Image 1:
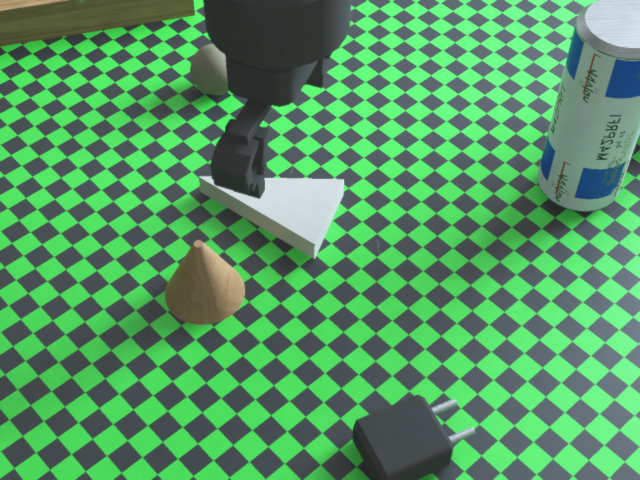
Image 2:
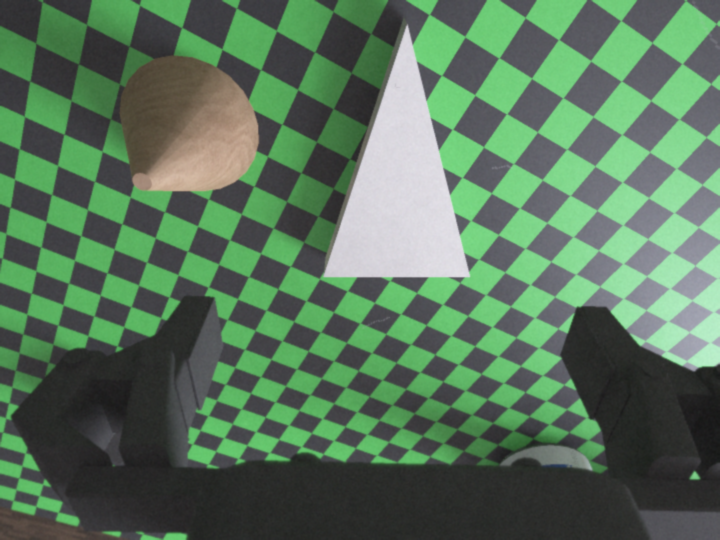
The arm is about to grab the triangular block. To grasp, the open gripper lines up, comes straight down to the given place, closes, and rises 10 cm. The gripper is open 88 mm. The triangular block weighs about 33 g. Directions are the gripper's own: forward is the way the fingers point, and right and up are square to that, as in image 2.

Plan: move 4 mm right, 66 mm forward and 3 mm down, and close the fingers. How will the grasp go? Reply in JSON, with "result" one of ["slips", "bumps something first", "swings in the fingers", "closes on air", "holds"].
{"result": "holds"}
